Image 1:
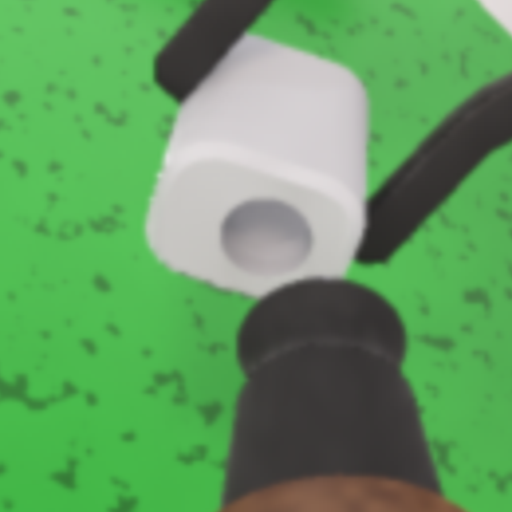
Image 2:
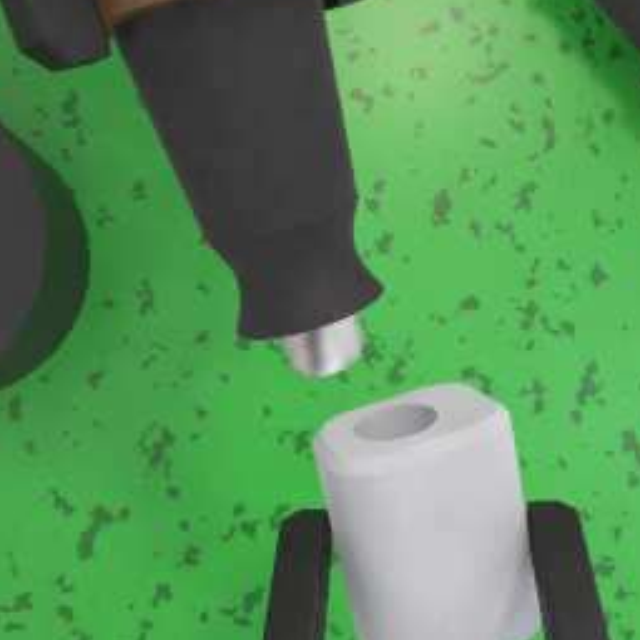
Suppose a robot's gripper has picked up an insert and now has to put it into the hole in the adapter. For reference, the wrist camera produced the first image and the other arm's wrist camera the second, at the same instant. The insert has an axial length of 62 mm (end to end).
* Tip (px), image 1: [318, 307]
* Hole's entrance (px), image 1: [266, 238]
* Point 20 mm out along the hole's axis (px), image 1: [246, 364]
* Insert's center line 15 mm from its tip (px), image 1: [325, 413]
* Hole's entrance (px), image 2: [395, 421]
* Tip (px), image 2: [327, 362]
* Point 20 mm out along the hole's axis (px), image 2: [359, 240]
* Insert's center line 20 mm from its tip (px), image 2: [267, 170]
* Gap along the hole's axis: 9 mm
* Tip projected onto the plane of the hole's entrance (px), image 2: [344, 439]
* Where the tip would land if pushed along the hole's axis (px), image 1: [323, 256]

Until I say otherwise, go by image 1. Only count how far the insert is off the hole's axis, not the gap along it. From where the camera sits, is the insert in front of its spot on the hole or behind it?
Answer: behind

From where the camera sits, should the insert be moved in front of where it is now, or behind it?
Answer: in front

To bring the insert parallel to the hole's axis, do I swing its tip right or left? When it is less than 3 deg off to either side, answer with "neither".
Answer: Right

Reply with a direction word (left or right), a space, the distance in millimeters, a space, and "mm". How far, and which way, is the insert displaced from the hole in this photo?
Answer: right 6 mm
